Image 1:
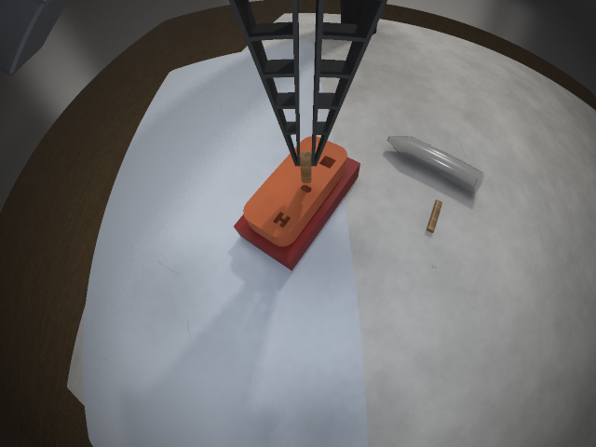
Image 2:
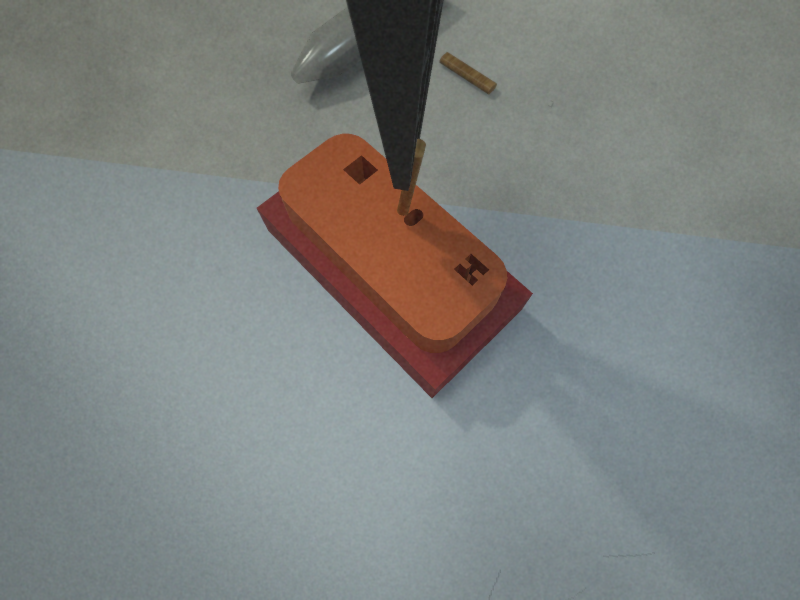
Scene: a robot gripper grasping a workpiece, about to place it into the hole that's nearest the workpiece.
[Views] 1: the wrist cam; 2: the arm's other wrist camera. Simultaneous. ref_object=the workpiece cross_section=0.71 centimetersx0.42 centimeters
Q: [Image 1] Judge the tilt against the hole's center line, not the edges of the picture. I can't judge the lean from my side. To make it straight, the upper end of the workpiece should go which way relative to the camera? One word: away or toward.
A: away
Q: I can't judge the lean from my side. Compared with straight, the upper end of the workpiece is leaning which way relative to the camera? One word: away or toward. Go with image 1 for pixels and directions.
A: toward
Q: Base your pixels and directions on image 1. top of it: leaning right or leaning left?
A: right
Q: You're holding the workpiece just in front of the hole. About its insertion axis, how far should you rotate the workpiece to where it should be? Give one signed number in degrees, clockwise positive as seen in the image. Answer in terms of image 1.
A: +35°
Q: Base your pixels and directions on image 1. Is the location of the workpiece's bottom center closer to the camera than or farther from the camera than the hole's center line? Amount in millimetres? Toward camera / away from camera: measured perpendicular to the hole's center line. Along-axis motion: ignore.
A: 4 mm farther
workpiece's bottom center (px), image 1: (306, 180)
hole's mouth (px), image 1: (306, 188)
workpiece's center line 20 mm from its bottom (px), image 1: (305, 165)
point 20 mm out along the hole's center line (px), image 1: (304, 171)
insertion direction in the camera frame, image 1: [0.08, 0.42, 0.90]
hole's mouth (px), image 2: (413, 217)
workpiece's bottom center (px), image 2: (403, 207)
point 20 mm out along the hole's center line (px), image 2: (415, 185)
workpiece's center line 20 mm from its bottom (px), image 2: (412, 172)
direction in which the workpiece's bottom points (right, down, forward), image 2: [-0.13, 0.38, 0.92]
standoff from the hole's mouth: 5 mm
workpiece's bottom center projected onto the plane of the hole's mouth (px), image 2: (403, 214)
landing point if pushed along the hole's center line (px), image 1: (306, 184)
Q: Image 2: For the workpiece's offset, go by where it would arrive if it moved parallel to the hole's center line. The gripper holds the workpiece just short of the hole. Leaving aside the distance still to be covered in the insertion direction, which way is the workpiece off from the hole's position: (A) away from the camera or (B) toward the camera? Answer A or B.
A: A
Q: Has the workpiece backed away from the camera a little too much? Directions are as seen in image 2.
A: Yes
